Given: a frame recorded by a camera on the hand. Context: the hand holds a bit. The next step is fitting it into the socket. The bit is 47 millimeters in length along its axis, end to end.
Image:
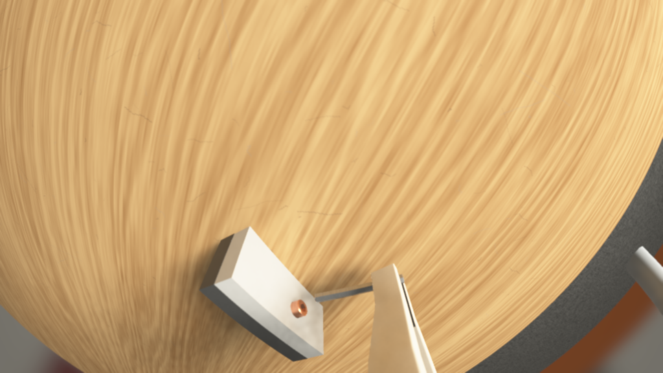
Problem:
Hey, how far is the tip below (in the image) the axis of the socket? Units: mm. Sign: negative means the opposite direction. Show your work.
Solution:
Tip at (315, 298), socket at (303, 307)
Gap along the axis ≈ 7.5 mm
Pushed straight in, it lands at (303, 302)
Its miss has a component of 4.6 px up in the image
Scale that way ≈ 1.84 px/mm
Offset = 4.6 / 1.84 = 2.5 mm
=> -2.5
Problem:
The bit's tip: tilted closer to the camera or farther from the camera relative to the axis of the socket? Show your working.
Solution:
If it were straight, the bit would be seen about 66° from end-on
It's seen about 76° from end-on
Its back end leans 76 - 66 = 10° farther from the camera, so its tip points closer to the camera
=> Closer
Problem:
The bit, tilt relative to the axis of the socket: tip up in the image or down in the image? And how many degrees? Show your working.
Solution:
Tip at (315, 298)
30 mm back along its center line: (371, 286)
If it were straight, that would be at (367, 279)
The difference has a component of 8.5 px down in the image
At about 1.93 px/mm, that's 8.5 / 1.93 = 4.4 mm
Its back end leans asin(4.4 / 30) = 8° that way, so its tip points up in the image
=> Up, 8°
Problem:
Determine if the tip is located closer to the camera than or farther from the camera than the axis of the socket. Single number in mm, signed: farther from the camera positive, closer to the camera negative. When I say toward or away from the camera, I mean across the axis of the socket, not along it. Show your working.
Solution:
Tip at (315, 298), socket at (303, 307)
Gap along the axis ≈ 7.5 mm
Pushed straight in, it lands at (303, 302)
Its miss has a component of 2.2 px farther from the camera
Scale that way ≈ 0.84 px/mm
Offset = 2.2 / 0.84 = 2.6 mm
=> 2.6
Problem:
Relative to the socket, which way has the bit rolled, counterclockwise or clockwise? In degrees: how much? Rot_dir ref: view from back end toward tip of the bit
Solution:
Can't tell exactly from this view: somewhere between 35° clockwise and 13° counterclockwise. A closer look or another angle would help.
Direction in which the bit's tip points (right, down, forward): [-0.96, 0.25, 0.08]
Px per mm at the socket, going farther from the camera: 0.9
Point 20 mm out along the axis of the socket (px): (336, 296)
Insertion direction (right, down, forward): [-0.88, 0.44, 0.19]
